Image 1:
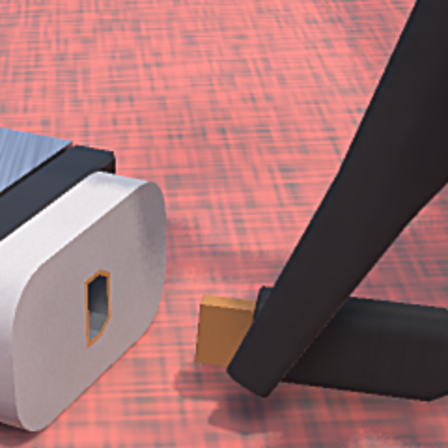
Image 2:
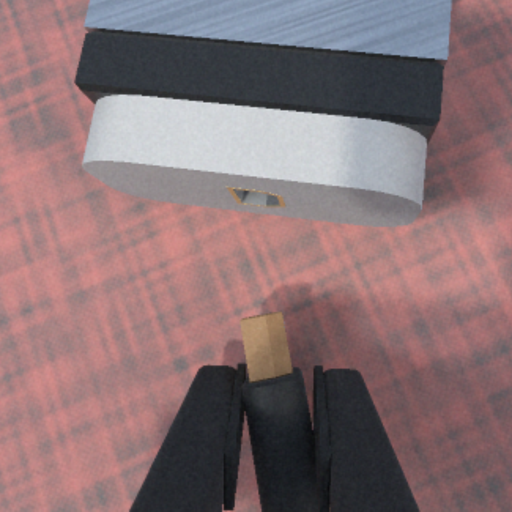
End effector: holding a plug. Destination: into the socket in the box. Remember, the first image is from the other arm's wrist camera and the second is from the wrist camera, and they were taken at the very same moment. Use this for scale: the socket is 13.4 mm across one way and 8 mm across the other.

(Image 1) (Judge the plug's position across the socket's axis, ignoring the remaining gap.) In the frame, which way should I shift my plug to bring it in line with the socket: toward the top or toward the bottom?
bottom

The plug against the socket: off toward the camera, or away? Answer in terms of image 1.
away

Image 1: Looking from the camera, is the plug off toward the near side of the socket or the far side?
Far side

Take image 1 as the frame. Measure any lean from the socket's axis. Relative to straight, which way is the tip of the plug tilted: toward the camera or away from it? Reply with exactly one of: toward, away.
toward

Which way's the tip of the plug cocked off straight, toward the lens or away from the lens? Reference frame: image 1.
Toward

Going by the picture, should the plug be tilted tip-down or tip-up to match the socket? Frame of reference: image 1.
tip-up
